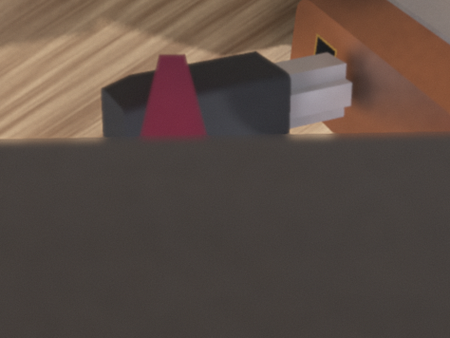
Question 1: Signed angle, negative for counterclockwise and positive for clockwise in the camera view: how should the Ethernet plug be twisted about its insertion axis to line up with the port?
9°

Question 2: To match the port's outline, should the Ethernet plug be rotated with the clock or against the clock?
with

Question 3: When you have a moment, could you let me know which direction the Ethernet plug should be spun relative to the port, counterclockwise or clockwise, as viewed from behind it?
Clockwise

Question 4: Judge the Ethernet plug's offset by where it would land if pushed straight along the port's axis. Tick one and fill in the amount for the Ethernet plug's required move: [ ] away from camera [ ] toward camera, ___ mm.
Away from camera, 7.5 mm

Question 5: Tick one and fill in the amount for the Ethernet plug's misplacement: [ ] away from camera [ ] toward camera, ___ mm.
Toward camera, 7.5 mm

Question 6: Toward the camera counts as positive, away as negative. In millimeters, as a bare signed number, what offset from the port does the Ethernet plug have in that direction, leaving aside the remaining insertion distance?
7.5

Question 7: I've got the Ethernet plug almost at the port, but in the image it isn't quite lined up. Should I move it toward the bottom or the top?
top
